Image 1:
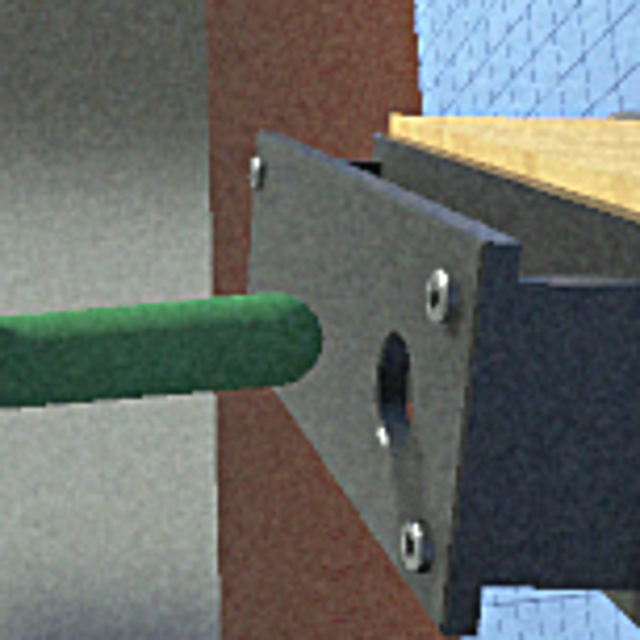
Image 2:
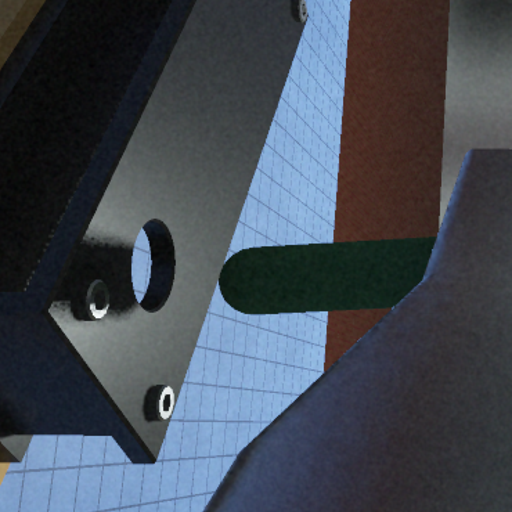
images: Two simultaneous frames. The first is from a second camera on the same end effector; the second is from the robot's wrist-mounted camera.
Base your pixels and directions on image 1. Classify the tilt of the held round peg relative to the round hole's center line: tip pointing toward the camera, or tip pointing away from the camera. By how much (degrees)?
toward, 1.3°

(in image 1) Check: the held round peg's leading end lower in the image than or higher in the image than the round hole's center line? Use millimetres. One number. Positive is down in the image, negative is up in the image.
-5.2

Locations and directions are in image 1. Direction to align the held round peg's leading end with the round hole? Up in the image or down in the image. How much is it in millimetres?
down, 5.2 mm

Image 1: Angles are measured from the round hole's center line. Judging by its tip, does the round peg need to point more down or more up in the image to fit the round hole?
down

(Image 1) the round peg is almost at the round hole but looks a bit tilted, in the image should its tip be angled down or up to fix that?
its tip should be angled down.
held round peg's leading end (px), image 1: x=320, y=335
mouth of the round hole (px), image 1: x=393, y=393
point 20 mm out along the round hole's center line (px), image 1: x=173, y=388
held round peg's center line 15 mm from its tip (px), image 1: x=156, y=349
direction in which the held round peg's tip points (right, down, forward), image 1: [1.00, -0.09, -0.04]
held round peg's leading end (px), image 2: x=223, y=282
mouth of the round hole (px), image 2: x=154, y=265
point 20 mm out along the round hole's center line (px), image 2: x=317, y=267
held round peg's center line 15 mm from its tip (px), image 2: x=337, y=276
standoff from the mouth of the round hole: 6.7 mm
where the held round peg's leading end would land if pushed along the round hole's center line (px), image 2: x=171, y=282
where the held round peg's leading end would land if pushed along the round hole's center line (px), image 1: x=394, y=337
